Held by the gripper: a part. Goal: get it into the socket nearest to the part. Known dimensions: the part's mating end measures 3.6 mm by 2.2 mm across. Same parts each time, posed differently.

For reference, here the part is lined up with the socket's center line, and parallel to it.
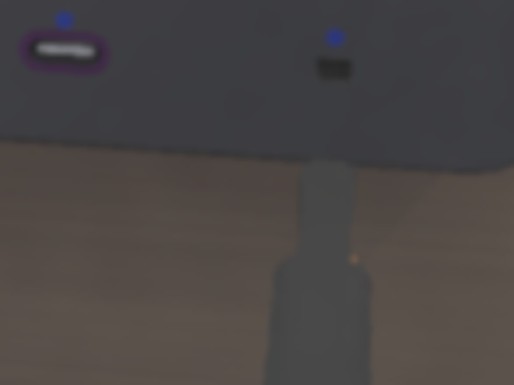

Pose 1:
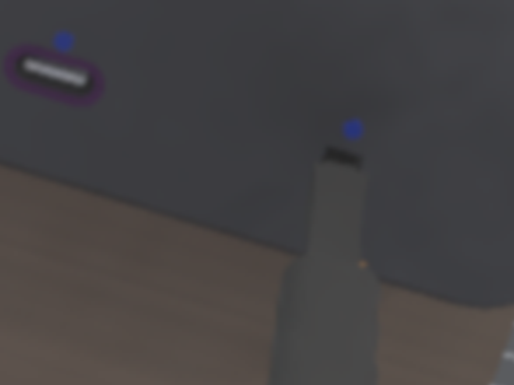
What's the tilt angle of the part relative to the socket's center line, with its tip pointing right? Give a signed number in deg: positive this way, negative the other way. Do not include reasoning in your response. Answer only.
1
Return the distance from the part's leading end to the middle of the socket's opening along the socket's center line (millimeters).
4.7 mm

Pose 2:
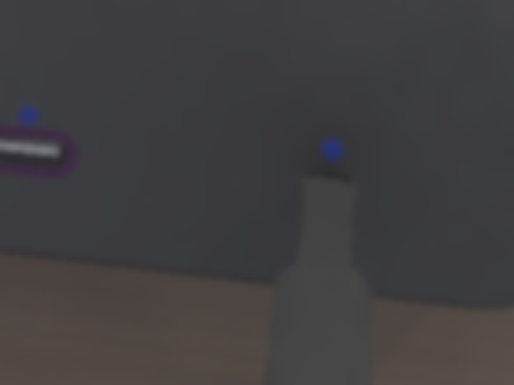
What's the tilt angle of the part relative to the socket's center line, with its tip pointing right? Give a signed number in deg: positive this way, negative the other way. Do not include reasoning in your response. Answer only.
0
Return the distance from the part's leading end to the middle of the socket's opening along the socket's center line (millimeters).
0.2 mm

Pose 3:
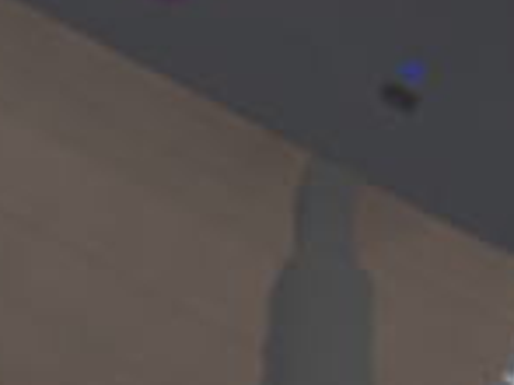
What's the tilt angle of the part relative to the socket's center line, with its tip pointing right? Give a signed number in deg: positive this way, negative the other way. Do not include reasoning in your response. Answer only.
-10
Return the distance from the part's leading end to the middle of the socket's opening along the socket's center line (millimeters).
19.7 mm

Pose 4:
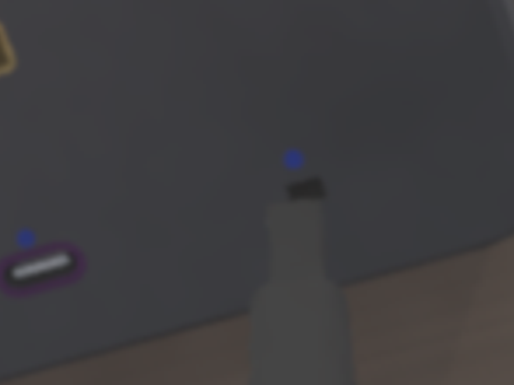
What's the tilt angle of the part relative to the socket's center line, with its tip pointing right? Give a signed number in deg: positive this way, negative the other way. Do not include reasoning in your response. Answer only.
-3
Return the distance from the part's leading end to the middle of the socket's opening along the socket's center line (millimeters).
10.1 mm
